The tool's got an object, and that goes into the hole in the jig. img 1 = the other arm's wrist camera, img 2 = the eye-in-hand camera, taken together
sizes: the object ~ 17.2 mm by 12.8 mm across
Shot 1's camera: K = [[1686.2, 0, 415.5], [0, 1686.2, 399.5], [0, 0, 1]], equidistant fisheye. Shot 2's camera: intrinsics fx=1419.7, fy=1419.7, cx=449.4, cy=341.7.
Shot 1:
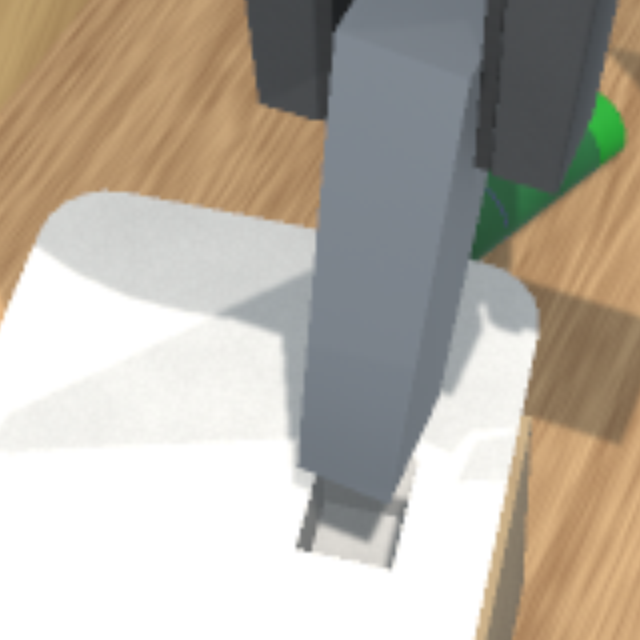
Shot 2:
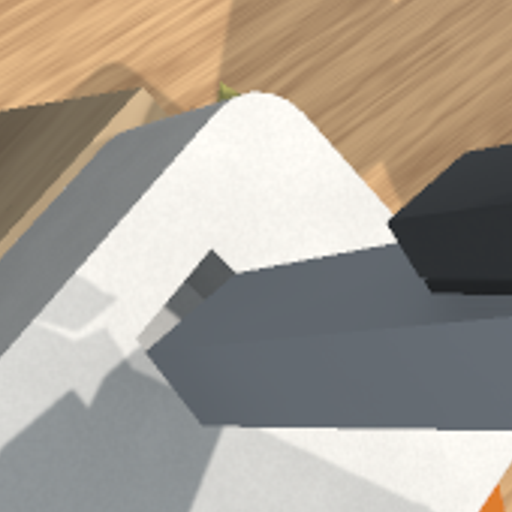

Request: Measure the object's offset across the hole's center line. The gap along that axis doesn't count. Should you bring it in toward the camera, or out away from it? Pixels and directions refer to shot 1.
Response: In toward the camera
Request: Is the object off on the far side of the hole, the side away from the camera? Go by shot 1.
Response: Yes
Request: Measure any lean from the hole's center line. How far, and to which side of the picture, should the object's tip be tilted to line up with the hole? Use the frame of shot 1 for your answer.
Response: 2.6° to the right
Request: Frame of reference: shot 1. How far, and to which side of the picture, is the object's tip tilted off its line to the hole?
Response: 2.6° to the left
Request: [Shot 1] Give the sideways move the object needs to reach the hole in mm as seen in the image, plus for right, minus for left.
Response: -0.9 mm
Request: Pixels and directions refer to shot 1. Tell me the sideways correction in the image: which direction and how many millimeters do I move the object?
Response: Left, 0.9 mm
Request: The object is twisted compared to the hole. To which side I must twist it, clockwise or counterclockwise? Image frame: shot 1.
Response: Counterclockwise
